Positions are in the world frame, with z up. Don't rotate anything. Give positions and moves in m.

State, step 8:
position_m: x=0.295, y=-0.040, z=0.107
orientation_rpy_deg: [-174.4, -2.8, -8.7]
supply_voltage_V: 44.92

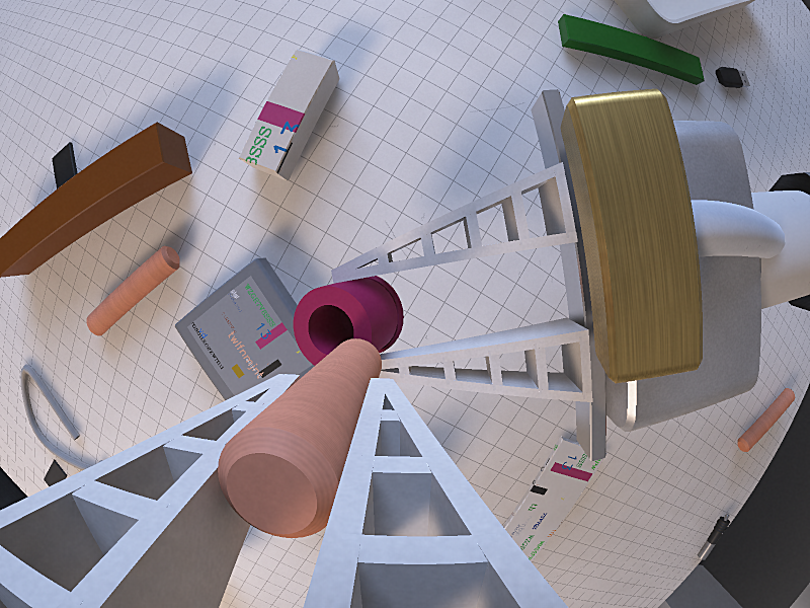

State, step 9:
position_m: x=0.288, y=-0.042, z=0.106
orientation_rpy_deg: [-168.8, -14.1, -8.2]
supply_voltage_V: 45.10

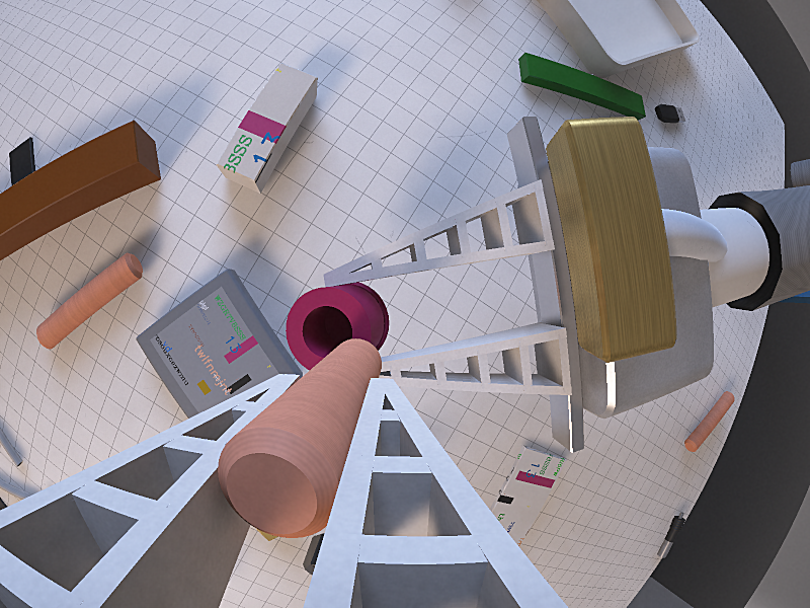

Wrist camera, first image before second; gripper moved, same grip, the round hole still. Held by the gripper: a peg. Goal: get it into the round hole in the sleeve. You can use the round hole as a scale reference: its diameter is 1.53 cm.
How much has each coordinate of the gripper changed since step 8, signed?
x=-0.007, y=-0.002, z=-0.001
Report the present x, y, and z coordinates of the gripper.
x=0.288, y=-0.042, z=0.106
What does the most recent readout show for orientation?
[-168.8, -14.1, -8.2]
